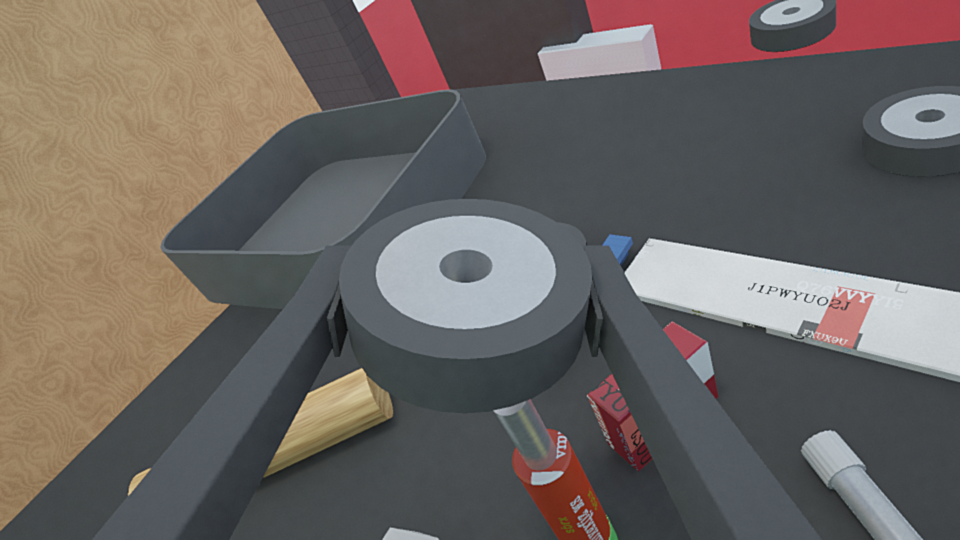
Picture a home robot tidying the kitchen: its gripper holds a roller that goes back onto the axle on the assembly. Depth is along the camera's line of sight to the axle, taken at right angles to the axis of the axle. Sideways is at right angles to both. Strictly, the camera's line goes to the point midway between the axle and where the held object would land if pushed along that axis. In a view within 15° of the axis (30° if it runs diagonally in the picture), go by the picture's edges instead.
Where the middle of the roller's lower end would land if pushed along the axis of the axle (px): x=510, y=398
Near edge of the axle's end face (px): x=516, y=412
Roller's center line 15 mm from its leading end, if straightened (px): x=438, y=271
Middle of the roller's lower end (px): x=467, y=321
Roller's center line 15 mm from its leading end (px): x=465, y=266
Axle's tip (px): x=508, y=399
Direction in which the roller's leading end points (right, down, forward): [0.00, 0.78, 0.63]
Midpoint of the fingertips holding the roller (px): x=467, y=264
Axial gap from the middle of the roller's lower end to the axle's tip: 28.3 mm
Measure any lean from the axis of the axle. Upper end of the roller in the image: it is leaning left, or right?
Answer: right
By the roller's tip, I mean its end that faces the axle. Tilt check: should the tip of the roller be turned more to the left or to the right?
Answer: right
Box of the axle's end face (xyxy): [491, 383, 527, 415]
